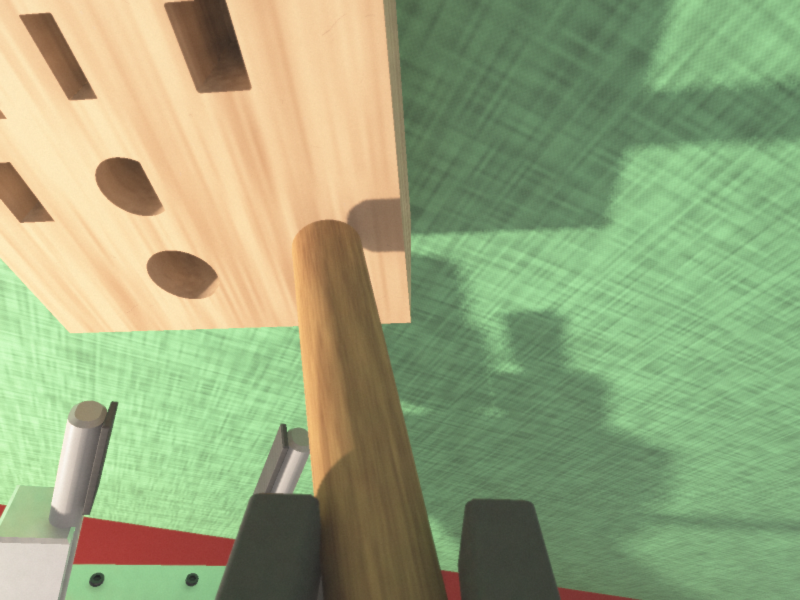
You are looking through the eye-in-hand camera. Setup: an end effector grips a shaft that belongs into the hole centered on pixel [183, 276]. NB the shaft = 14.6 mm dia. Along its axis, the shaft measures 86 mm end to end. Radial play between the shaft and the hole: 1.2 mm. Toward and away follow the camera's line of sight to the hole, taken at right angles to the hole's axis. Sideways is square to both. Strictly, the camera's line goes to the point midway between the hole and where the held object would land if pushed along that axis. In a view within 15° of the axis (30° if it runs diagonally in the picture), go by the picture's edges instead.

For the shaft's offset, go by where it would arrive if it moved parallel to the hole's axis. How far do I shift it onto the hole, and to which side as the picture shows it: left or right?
27.4 mm to the left
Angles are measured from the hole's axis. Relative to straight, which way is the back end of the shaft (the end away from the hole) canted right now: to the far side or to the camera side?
Camera side
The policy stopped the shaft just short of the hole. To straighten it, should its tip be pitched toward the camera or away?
Its tip should be pitched toward the camera.
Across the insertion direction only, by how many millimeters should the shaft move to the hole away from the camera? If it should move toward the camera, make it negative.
+29.6 mm
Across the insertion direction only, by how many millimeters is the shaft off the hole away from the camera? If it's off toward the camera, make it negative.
-29.6 mm
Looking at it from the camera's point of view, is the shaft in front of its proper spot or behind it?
front
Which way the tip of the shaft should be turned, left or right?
It should be turned to the right.
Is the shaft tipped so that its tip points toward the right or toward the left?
Its tip points toward the left.
